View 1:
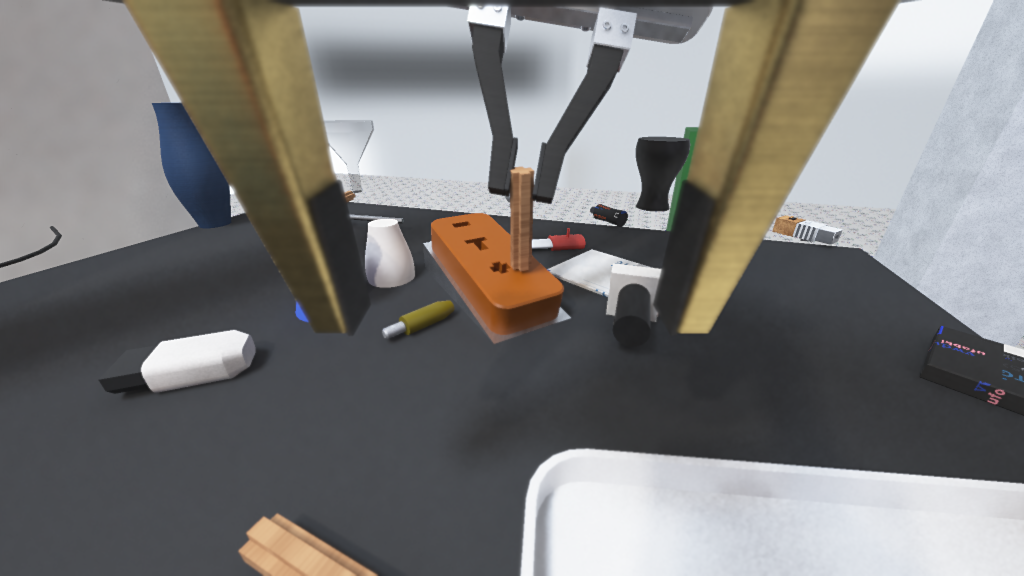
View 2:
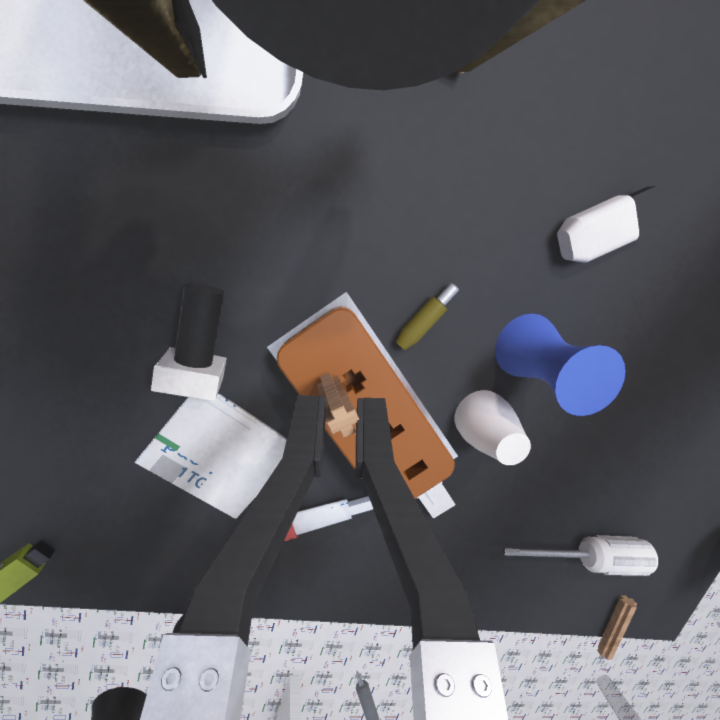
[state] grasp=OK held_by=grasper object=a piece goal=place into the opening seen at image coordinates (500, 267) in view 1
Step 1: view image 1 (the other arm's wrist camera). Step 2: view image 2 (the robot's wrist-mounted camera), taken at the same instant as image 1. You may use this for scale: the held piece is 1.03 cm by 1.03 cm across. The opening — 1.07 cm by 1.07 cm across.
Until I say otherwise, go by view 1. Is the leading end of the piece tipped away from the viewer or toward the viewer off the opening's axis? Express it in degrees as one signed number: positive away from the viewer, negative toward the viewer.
-1
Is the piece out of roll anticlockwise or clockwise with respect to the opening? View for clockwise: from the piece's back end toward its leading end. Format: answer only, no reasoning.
clockwise
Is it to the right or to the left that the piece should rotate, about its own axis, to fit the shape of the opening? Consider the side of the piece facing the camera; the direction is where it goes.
right
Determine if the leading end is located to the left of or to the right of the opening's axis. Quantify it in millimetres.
right, 11.1 mm
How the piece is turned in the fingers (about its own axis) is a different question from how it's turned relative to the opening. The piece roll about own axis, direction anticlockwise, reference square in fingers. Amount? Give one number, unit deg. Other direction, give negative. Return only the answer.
+26
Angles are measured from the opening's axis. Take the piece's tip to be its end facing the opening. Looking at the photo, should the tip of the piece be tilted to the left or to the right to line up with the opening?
To the left.
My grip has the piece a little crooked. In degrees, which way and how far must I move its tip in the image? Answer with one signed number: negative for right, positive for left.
6°
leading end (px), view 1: [521, 266]
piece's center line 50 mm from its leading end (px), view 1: [522, 175]
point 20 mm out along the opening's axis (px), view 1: [503, 234]
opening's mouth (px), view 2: [353, 382]
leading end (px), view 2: [329, 384]
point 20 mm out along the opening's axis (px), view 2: [355, 393]
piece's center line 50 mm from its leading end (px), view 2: [342, 419]
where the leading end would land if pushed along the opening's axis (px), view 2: [329, 383]
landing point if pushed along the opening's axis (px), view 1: [520, 269]
